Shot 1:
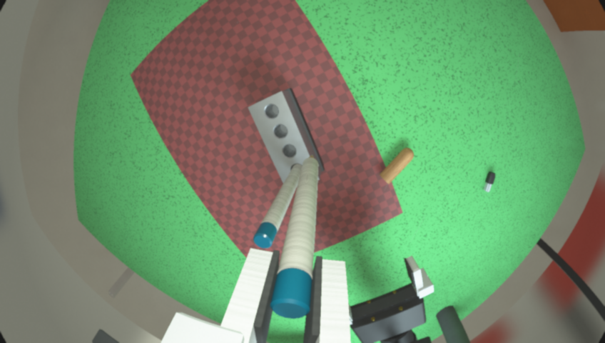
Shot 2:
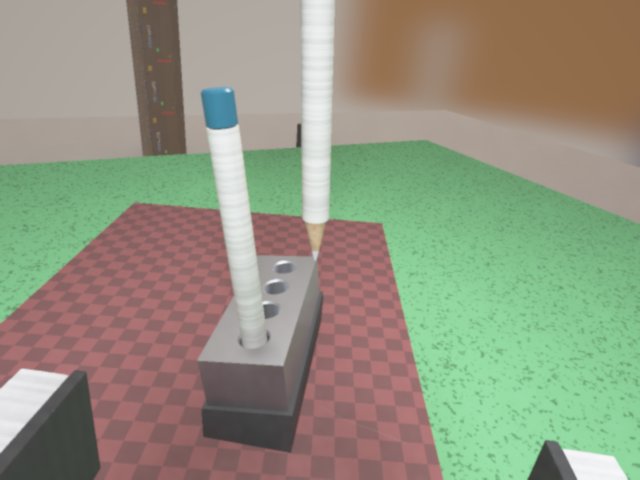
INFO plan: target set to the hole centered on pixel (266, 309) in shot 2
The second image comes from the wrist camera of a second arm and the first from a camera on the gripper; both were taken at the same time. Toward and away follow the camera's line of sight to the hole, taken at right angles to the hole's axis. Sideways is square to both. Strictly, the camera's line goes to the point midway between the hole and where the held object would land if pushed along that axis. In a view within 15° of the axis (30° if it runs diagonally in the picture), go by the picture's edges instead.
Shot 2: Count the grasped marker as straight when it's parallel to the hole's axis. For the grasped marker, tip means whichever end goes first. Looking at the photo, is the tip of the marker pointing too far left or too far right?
It's pointing too far left.
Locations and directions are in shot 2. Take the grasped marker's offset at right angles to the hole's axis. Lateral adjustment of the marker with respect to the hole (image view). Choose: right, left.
Left
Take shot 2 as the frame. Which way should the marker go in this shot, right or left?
It should go left.
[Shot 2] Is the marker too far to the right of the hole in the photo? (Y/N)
Y
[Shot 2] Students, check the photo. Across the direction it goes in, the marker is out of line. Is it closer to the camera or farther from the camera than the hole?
Closer
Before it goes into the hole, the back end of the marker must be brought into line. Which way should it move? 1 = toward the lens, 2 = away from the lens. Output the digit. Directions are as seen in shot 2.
2
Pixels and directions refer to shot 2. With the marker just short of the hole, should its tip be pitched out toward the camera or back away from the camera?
Out toward the camera
